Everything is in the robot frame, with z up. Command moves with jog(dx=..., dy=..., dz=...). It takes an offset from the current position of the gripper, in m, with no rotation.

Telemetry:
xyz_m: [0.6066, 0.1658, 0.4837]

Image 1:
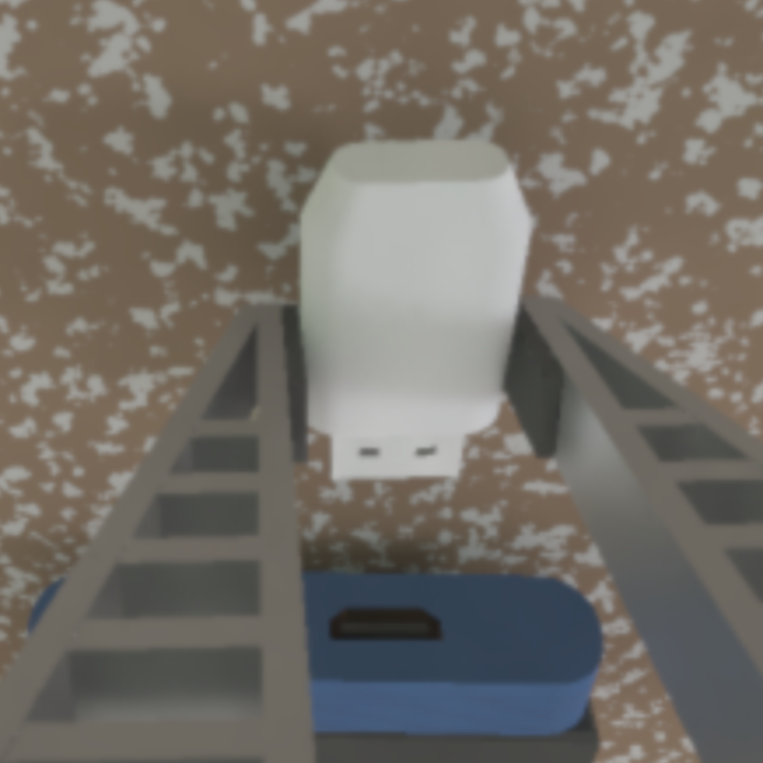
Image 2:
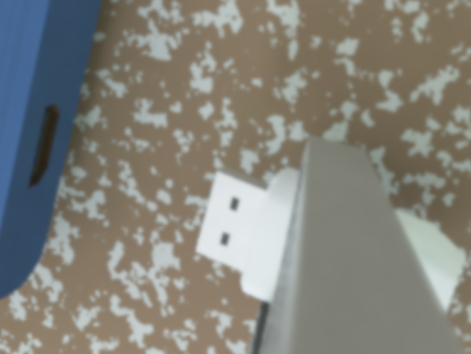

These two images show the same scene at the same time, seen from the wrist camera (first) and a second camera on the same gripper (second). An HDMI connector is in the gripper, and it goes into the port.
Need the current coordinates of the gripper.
[0.6066, 0.1658, 0.4837]
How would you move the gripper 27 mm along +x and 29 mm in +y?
jog(dx=0.0270, dy=0.0290, dz=0.0000)
